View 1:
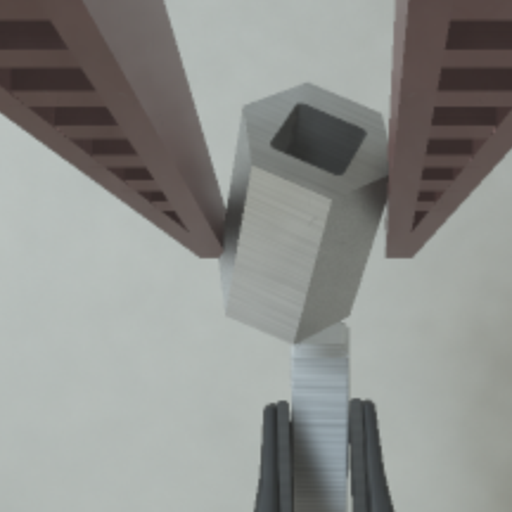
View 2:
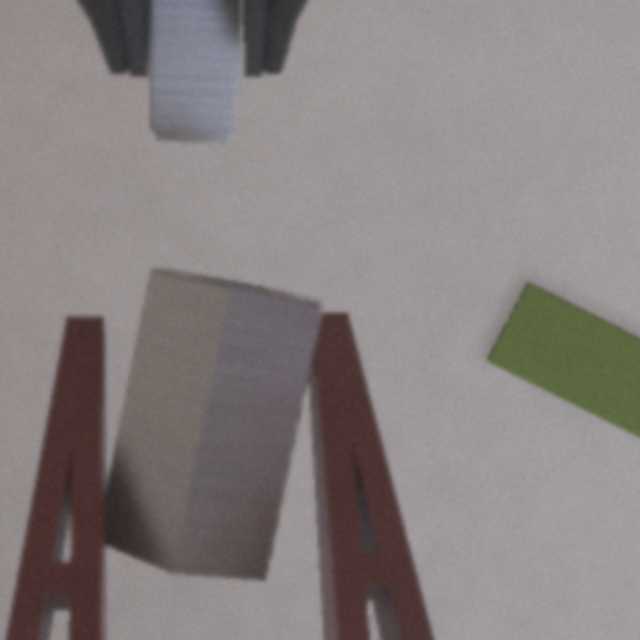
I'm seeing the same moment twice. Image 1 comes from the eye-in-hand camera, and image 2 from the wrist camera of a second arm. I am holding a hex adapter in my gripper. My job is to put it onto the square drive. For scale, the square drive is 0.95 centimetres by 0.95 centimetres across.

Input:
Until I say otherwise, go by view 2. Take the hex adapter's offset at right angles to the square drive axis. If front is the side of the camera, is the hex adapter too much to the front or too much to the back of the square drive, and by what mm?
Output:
Too much to the front, 10 mm.

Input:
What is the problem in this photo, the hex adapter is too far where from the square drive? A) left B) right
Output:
B

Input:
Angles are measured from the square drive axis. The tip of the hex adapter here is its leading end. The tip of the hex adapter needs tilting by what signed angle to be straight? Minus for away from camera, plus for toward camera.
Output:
+19°

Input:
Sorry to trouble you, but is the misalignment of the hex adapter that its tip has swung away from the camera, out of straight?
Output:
Yes

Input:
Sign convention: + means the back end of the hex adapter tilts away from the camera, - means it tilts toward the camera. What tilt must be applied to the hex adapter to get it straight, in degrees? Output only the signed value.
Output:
+19

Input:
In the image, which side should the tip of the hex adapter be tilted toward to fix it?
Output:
Left
